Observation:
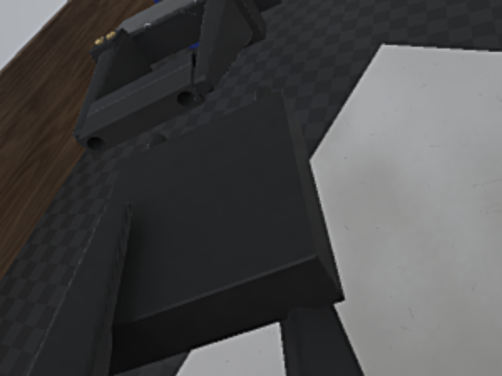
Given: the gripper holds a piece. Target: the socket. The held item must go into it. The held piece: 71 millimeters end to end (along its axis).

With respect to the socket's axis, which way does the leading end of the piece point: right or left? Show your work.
Leading end at (209, 117)
50 mm back along its center line: (202, 236)
If it were straight, that would be at (211, 247)
The difference has a component of 10.5 px left
At about 3.95 px/mm, that's 10.5 / 3.95 = 2.7 mm
Its tail end leans asin(2.7 / 50) = 3° that way, so its leading end points right
Answer: right

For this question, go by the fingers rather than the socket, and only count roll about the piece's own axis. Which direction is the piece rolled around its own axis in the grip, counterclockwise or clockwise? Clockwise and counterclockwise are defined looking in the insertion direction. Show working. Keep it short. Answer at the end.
Across its leading end, its midline runs from (151, 143) to (271, 89)
Square in the fingers, that would run from (141, 114) to (279, 120)
So it's rolled about 30° counterclockwise
Answer: counterclockwise

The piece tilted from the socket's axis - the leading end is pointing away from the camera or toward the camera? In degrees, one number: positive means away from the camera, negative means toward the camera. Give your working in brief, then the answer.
If it were straight, the piece would be seen about 39° from end-on
It's seen about 35° from end-on
Its tail end leans 39 - 35 = 4° toward the camera, so its leading end points away from the camera
Answer: 4

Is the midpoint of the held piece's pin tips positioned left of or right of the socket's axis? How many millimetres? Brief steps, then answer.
Leading end at (209, 117), socket at (139, 121)
Gap along the axis ≈ 11.4 mm
Pushed straight in, it lands at (209, 97)
Its miss has a component of 66.8 px right
Scale that way ≈ 2.59 px/mm
Offset = 66.8 / 2.59 = 25.8 mm
Answer: right, 25.8 mm

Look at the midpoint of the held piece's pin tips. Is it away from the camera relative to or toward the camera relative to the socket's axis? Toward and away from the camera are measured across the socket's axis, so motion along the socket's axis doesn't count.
toward

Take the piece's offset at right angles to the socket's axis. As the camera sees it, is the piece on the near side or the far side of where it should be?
the near side

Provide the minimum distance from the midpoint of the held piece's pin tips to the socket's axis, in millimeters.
29.7 mm
